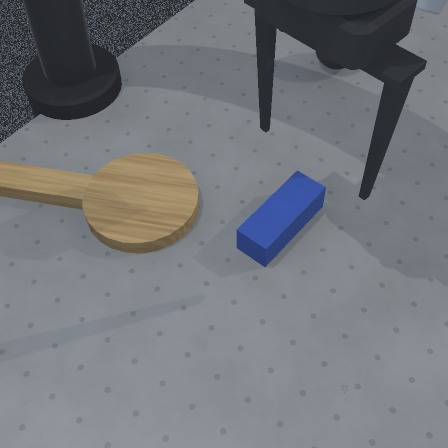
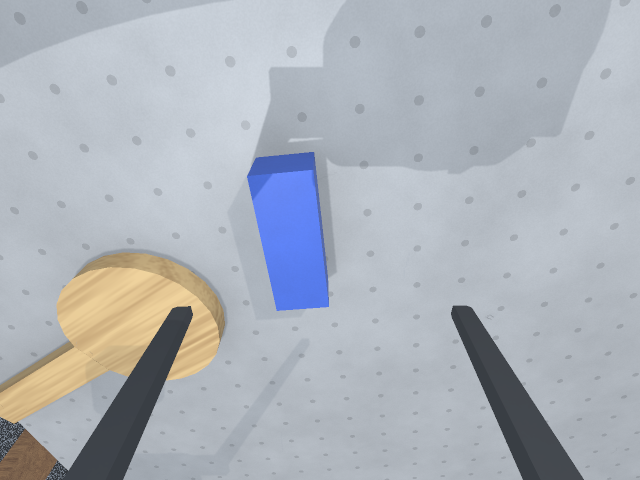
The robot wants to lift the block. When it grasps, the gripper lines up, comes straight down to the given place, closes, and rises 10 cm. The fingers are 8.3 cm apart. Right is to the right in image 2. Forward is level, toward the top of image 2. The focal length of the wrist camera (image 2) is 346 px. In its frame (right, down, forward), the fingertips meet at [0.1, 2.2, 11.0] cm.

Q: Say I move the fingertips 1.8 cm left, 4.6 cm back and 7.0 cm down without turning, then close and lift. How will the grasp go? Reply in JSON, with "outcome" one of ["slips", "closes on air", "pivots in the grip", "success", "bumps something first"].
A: {"outcome": "success"}

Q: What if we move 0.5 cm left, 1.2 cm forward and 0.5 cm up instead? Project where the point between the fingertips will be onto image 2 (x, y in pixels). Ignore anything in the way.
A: [305, 289]

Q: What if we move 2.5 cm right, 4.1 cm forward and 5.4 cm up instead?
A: [524, 363]

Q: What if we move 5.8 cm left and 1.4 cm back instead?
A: [153, 340]
